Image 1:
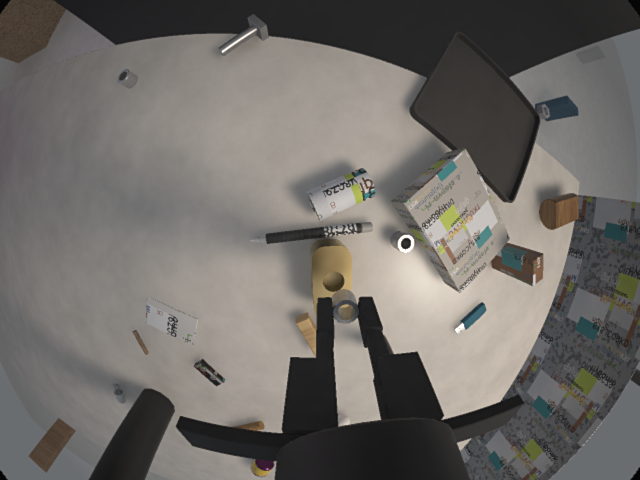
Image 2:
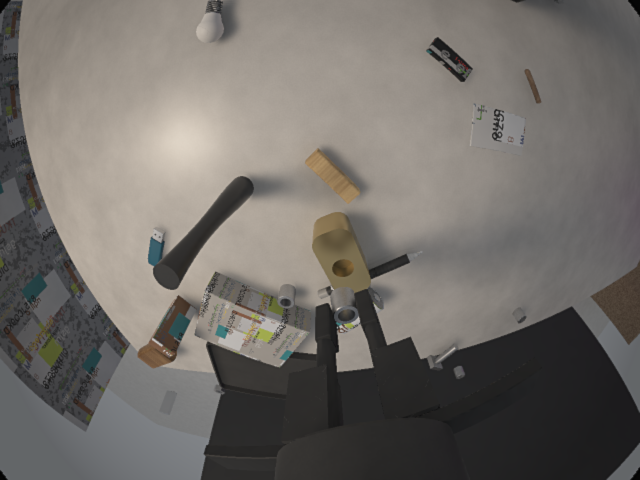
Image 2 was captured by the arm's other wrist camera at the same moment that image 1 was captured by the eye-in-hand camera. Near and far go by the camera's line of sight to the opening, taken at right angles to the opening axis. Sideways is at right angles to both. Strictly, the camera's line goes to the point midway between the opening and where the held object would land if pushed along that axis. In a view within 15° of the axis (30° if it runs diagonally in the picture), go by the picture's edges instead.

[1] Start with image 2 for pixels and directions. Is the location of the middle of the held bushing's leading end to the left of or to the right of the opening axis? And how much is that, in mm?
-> Left, 2.4 mm
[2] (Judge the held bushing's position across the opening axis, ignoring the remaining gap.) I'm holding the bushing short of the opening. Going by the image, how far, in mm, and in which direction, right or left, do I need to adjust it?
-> 2.4 mm, right
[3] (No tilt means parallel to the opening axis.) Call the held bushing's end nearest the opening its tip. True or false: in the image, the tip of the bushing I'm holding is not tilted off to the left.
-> False
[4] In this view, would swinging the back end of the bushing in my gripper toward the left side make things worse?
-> No
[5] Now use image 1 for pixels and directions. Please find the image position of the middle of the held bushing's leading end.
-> (343, 300)
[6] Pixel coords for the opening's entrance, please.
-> (333, 281)
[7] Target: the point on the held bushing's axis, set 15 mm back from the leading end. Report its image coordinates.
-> (345, 310)
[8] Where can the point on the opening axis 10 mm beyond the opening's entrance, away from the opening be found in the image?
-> (335, 286)
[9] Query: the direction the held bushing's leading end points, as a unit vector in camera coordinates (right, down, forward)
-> [0.00, -0.19, 0.98]
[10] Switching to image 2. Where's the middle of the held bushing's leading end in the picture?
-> (342, 296)
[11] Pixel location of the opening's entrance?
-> (343, 268)
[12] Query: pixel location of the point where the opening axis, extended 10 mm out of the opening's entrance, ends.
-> (344, 276)
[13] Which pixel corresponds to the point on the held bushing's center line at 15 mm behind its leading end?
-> (345, 312)
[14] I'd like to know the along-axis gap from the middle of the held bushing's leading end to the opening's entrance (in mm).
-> 32.4 mm
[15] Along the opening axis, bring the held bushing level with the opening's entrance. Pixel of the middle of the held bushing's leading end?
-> (339, 267)
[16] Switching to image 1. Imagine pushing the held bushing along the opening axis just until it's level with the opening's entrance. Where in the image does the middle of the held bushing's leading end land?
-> (336, 283)
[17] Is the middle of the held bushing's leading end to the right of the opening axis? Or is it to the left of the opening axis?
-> Right
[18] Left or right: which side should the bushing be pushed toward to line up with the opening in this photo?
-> left
